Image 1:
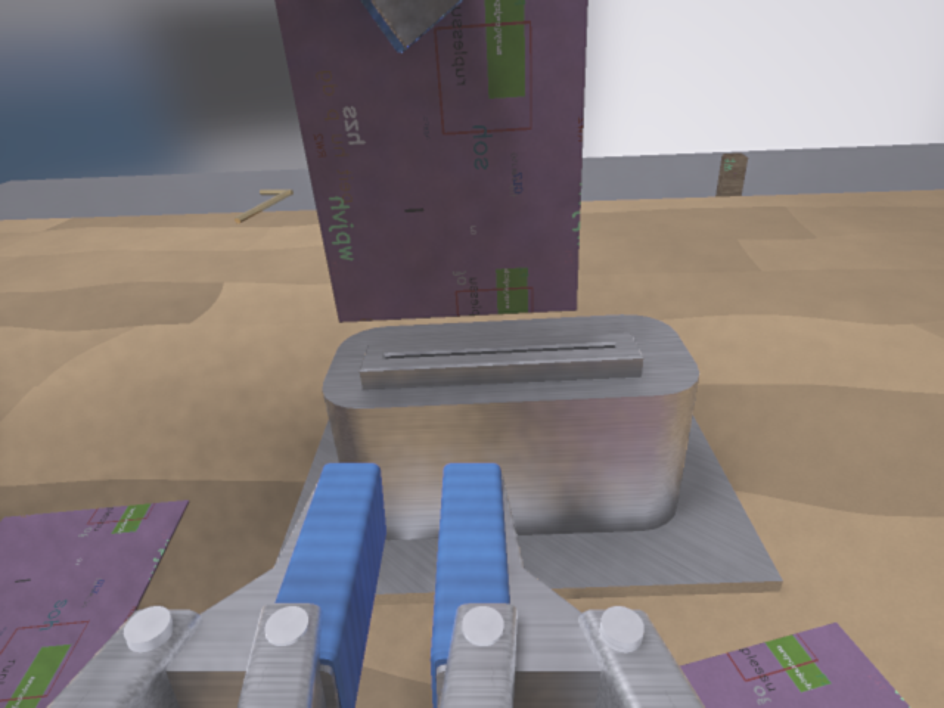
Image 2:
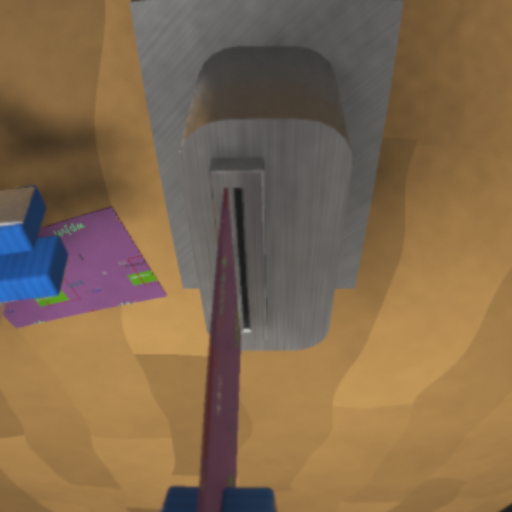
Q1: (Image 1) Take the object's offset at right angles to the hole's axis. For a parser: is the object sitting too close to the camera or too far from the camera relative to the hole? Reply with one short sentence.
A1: It is too close to the camera.

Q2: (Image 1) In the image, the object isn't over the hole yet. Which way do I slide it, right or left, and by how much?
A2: Right, 9.3 mm

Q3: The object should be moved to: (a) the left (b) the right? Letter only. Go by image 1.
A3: b

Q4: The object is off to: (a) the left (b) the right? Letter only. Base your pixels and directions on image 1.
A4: a
